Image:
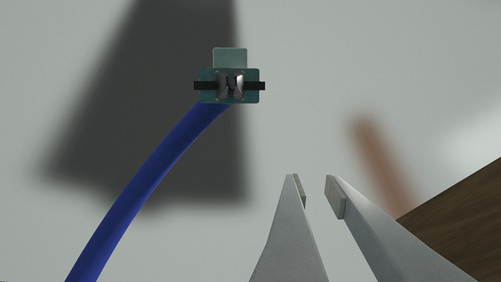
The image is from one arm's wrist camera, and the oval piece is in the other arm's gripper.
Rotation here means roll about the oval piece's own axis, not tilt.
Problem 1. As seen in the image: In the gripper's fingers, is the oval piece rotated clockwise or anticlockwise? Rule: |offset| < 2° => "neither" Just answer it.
anticlockwise
